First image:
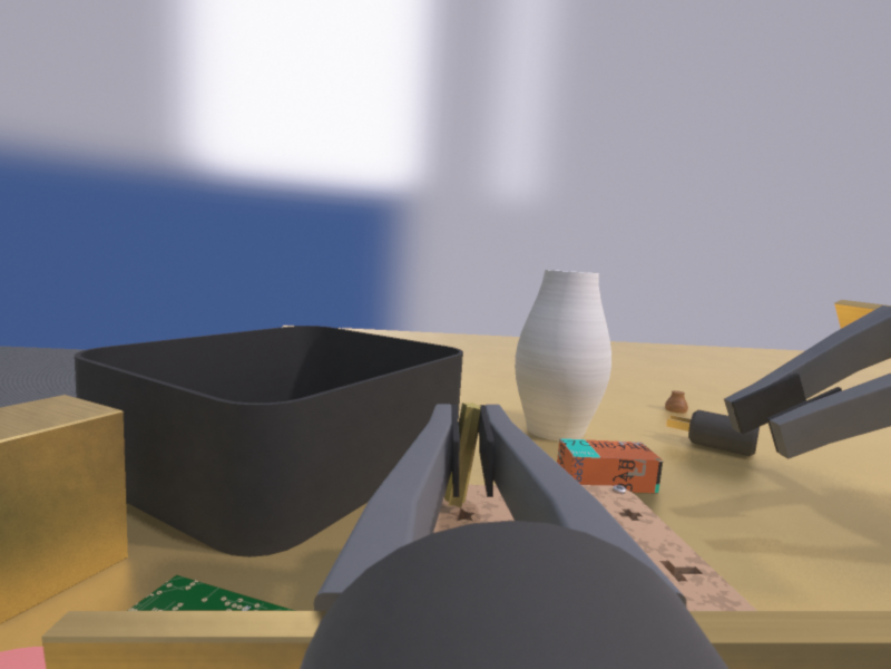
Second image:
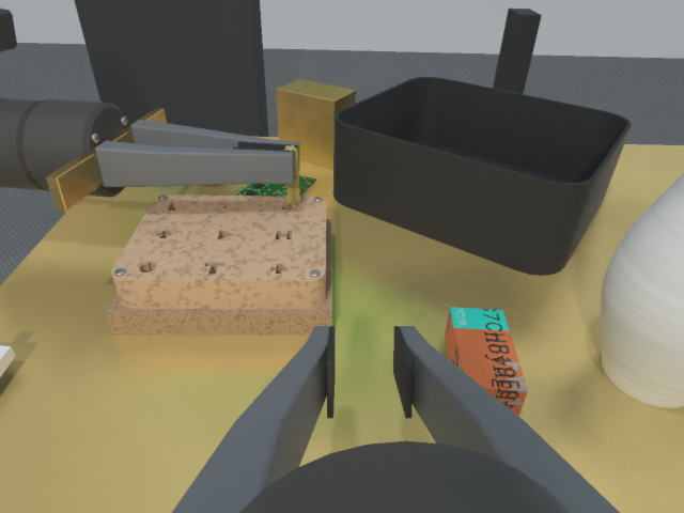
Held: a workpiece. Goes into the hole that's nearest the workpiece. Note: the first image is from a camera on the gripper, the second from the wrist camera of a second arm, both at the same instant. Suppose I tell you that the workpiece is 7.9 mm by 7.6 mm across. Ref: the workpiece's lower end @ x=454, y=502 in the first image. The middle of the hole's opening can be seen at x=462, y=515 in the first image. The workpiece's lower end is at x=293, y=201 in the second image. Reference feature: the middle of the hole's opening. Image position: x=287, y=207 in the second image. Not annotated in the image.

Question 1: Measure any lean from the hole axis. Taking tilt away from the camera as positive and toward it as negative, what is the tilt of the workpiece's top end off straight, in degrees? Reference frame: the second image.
-6.1°

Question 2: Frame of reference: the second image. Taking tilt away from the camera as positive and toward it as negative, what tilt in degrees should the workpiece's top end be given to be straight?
+6.1°

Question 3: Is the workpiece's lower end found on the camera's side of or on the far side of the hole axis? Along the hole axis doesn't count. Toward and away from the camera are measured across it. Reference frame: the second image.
far side

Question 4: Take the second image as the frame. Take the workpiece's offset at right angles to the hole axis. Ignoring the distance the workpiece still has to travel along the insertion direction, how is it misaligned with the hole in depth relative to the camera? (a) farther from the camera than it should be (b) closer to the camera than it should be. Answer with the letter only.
a
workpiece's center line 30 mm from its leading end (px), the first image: x=469, y=425
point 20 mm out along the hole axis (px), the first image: x=466, y=462
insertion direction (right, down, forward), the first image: [-0.07, 0.99, 0.15]
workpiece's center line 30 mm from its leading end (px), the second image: x=291, y=159
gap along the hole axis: 2.9 mm
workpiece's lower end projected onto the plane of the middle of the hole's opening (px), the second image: x=293, y=205
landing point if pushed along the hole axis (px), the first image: x=454, y=509
